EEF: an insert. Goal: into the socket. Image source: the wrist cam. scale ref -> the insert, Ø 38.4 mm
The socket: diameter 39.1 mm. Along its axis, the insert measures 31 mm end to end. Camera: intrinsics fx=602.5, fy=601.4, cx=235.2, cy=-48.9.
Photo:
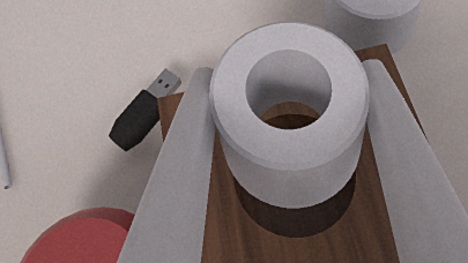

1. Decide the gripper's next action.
It's lined up and straight, so push it straight in.

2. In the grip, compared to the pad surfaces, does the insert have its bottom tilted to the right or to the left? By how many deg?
0.0°

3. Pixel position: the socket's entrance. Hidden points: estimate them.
(293, 171)

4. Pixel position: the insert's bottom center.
(291, 136)

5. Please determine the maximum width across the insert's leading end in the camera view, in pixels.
138 px

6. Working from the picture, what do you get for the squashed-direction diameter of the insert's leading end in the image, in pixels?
133 px

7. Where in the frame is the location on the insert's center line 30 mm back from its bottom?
(288, 90)

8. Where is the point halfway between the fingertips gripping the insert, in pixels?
(287, 82)

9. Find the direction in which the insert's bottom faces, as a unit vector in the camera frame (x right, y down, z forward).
[0.09, 0.61, 0.79]

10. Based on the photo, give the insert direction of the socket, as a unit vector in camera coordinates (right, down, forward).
[0.09, 0.61, 0.79]

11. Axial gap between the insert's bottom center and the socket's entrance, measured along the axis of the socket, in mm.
30.7 mm

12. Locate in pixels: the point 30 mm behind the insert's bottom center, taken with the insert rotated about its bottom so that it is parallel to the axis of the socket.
(288, 90)

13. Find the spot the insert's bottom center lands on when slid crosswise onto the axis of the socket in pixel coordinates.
(291, 136)

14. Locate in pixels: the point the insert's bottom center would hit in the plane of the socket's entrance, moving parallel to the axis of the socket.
(293, 171)
